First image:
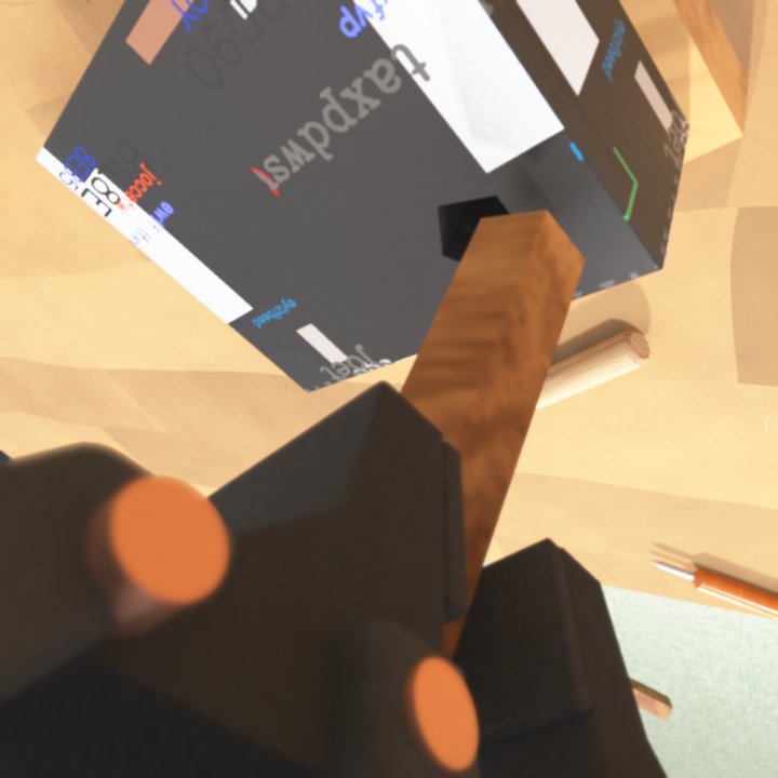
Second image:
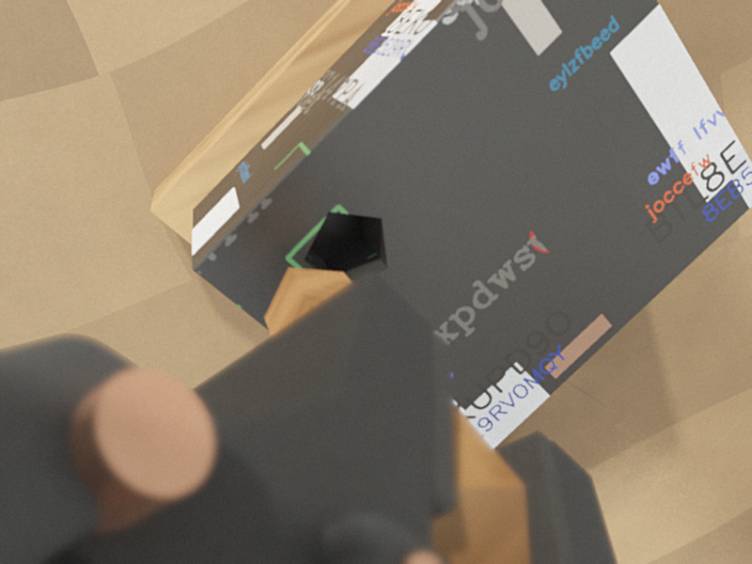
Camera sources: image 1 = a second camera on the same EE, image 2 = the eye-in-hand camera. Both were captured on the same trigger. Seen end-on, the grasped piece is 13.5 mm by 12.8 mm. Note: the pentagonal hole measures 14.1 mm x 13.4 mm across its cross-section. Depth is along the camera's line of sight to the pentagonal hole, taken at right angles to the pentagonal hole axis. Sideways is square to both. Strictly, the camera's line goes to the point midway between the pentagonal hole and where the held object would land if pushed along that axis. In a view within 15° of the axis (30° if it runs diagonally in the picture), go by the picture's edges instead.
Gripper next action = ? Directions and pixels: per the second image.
Tilt the grasped piece's tail end 3° left and 3° to the far side, pivoting on its tip. Move the grasped piece 0.0092 m right and 0.0021 m to the near side. Then guide it straight in.
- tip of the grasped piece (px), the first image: (527, 250)
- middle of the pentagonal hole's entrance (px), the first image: (480, 236)
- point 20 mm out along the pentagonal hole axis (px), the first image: (435, 339)
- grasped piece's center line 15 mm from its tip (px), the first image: (490, 342)
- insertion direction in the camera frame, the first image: [0.36, -0.76, 0.54]
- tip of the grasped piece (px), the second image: (310, 306)
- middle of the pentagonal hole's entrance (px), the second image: (348, 250)
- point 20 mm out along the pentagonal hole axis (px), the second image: (381, 298)
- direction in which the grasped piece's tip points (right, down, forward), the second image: [-0.28, -0.29, 0.91]
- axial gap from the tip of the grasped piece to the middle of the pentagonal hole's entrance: 0.0074 m
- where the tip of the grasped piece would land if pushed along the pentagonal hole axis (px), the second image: (303, 288)
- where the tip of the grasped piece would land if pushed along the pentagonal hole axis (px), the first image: (540, 214)
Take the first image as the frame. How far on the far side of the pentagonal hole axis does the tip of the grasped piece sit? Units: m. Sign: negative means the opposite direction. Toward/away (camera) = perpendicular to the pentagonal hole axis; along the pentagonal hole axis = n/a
-0.0070
